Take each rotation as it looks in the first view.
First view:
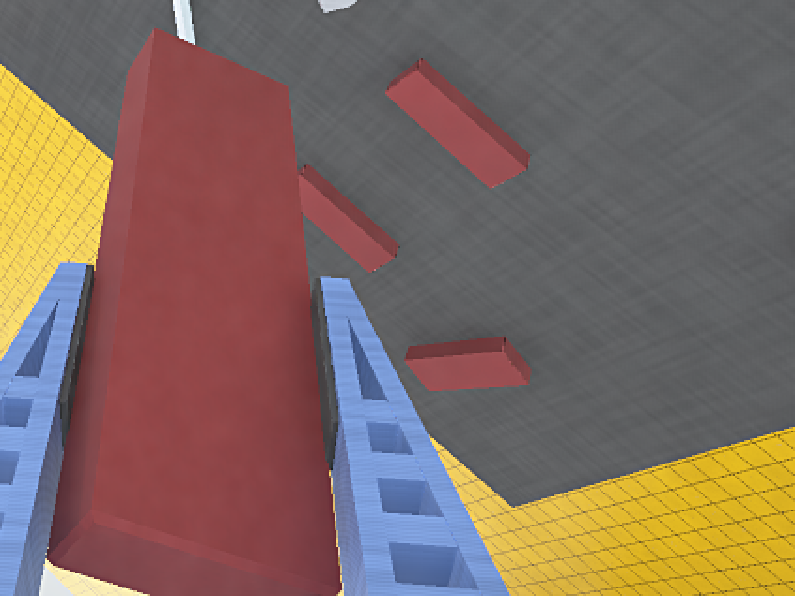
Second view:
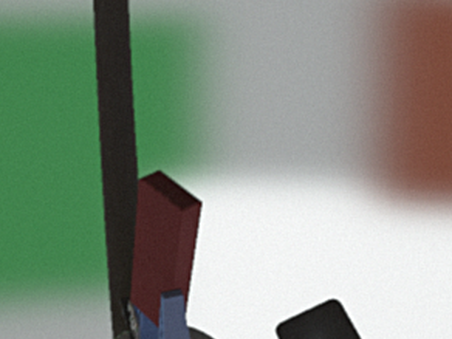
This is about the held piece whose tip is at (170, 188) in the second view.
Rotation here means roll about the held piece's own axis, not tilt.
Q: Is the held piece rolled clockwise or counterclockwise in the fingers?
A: clockwise
